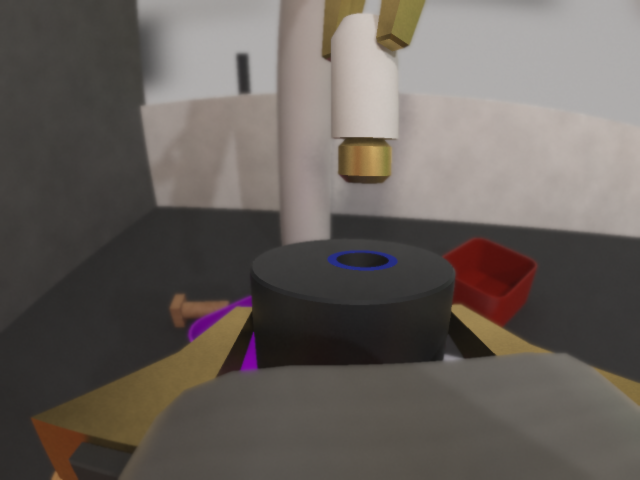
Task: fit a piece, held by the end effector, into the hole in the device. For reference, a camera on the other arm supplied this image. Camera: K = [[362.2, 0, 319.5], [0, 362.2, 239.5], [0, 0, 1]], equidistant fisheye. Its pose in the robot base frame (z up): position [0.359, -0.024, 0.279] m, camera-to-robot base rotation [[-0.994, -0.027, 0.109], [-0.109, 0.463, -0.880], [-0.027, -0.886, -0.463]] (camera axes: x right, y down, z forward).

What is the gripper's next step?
It's lined up and straight, so guide it straight in.
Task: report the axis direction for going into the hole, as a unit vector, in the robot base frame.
[0.00, 0.25, -0.97]
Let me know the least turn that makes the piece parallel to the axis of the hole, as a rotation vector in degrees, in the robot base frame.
[0, 0, 0]
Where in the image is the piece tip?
[364, 182]
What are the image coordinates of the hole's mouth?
[362, 259]
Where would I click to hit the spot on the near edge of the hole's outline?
[362, 267]
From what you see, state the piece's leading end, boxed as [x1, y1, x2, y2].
[345, 180, 383, 183]
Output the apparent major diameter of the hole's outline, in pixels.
53 px
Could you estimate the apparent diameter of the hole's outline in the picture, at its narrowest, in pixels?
15 px
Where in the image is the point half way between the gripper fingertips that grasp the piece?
[361, 53]
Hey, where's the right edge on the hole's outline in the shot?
[388, 260]
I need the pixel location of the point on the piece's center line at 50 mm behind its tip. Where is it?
[364, 30]
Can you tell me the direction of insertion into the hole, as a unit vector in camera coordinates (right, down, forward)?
[0.00, 0.97, 0.23]
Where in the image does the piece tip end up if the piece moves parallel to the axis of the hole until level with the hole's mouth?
[362, 259]
